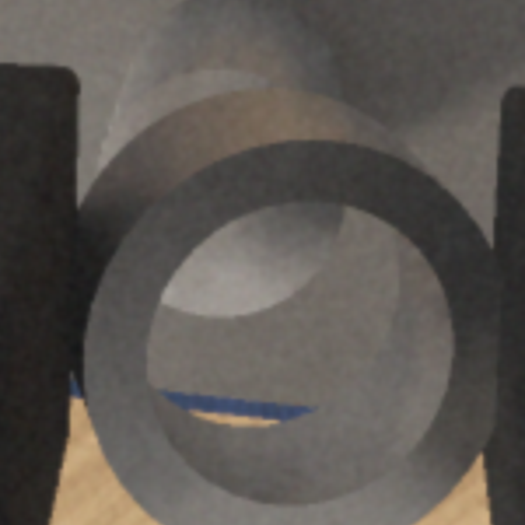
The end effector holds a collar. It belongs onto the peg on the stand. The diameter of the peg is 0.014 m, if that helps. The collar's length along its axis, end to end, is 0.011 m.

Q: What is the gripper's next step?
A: Tilt the collar's rear end 12° to the left, pivoting on its leading end. Shift the collar 2.4 mm to the left and 2.1 mm toward the top of the picture. Then push it straight on.
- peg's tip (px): (219, 193)
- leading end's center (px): (258, 285)
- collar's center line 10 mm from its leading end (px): (296, 346)
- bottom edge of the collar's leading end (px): (258, 481)
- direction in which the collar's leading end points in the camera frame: [-0.20, -0.10, 0.98]
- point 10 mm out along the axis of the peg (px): (213, 241)
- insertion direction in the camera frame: [0.01, -0.09, 1.00]
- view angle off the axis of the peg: 14°
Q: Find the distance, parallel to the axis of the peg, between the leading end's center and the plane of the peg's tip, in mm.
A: Can't tell exactly when looking along the axis: probably 0 to 16 mm. A side view would help.
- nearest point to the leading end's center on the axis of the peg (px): (212, 246)
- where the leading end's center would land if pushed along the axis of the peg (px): (262, 230)
